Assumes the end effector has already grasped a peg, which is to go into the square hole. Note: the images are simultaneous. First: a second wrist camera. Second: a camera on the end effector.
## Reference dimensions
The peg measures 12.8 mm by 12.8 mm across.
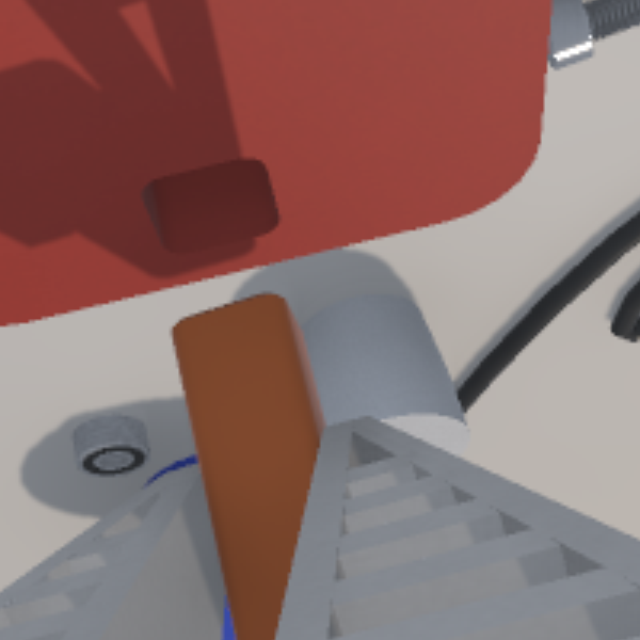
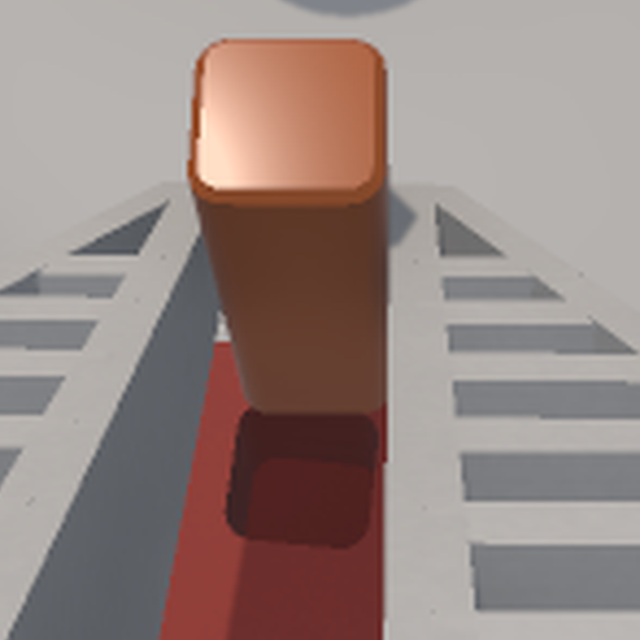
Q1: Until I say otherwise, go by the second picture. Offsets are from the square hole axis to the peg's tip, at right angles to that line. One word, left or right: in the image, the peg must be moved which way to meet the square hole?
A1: left

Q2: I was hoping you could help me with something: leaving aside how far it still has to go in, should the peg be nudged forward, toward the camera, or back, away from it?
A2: forward

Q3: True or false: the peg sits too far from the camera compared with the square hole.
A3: True

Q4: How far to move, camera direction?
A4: 8.5 mm toward the camera.

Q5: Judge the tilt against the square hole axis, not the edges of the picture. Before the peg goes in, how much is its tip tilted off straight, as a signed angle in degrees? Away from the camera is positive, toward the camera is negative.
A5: -3°

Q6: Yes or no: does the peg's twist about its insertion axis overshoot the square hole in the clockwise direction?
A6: No

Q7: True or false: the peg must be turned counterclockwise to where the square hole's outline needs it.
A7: False

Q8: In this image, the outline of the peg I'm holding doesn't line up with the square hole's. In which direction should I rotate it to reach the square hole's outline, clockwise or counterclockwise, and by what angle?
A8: Clockwise, 6°.
